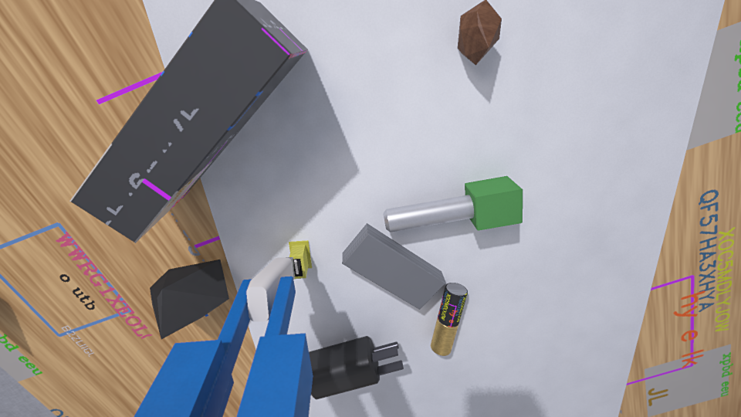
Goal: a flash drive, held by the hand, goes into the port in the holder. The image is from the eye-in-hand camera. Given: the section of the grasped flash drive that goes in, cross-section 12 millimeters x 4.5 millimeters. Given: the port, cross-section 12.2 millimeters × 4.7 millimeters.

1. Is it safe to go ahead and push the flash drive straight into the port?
No. Swing the flash drive's back end 10° right and 14° to the far side, pivoting on its tip. Shift the flash drive 4.2 mm right and 3.4 mm to the far side. Then push it straight in.
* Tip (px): (290, 267)
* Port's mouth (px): (297, 267)
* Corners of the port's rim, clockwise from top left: (292, 259), (300, 258), (303, 276), (295, 276)
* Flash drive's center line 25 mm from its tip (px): (276, 283)
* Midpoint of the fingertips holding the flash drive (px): (269, 285)
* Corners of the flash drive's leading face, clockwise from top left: (285, 257), (293, 256), (294, 277), (286, 278)
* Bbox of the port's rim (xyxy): [292, 258, 303, 276]
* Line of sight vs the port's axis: 35°
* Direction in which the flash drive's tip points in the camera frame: [0.06, -0.14, 0.99]
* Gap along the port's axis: 6.2 mm
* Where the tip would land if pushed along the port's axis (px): (291, 261)
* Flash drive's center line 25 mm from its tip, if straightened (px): (282, 296)
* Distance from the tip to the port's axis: 5.4 mm
